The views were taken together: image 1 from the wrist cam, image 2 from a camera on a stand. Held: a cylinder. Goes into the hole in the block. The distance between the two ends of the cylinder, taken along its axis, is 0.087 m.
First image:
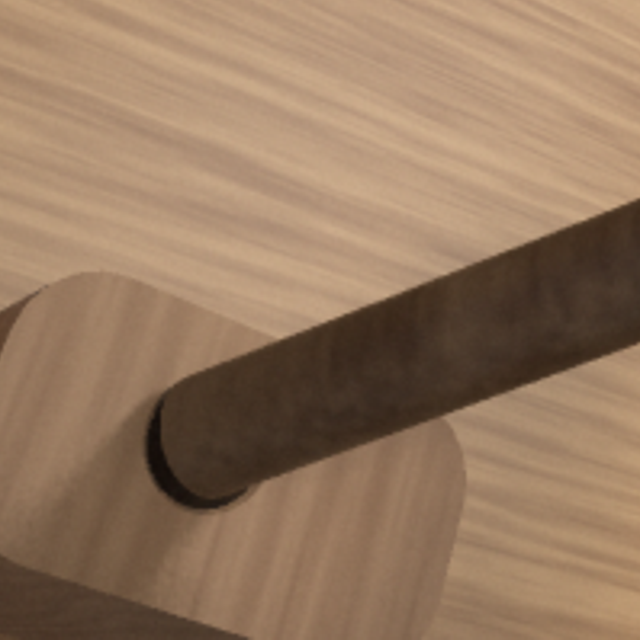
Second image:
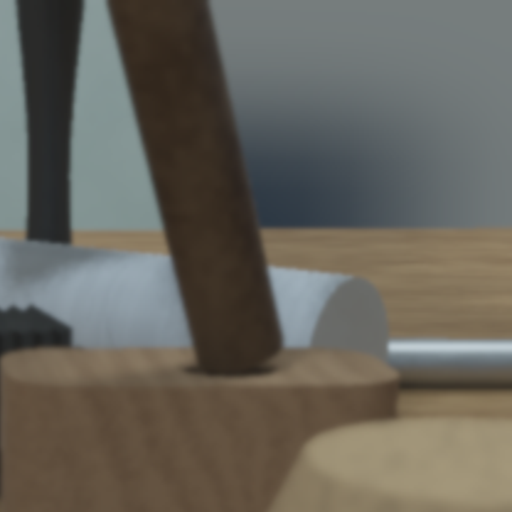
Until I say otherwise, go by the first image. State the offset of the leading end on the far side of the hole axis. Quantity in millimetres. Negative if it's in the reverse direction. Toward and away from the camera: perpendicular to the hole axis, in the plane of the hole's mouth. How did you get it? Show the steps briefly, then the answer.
The first image: leading end at (205, 435), hole at (210, 442)
The second image: leading end at (240, 349), hole at (227, 367)
Let g be the gap along the axis, d the offset away from the first image's camera, and s the offset downward in the first image
s ≈ -0.8 mm
In the first image it looks -0.2 mm out along the axis: 0.47 g + 0.88 d = -0.2
In the second image it looks 2.5 mm out along the axis: 0.98 g - 0.14 d + 0.12 s = 2.5
Solving: g = 2.4 mm, d = -1.5 mm
Final answer: -1.5
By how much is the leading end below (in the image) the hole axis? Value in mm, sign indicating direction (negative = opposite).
-0.8
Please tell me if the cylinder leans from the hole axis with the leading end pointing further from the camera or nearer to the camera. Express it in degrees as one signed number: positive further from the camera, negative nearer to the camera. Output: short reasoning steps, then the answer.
If it were straight, the cylinder would be seen about 28° from end-on
It's seen about 50° from end-on
Its back end leans 50 - 28 = 22° further from the camera, so its leading end points nearer to the camera
Final answer: -22
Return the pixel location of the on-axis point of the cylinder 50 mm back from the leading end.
(634, 273)
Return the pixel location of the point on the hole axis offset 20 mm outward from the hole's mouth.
(313, 403)
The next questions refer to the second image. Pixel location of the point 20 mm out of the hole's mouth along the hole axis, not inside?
(232, 217)
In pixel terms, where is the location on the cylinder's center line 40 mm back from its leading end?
(172, 63)
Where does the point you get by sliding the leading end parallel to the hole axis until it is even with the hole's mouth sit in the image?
(239, 367)
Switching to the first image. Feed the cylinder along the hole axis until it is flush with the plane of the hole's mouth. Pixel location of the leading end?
(194, 440)
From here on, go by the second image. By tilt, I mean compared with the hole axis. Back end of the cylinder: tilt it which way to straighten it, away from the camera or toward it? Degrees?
Away from the camera, 17°
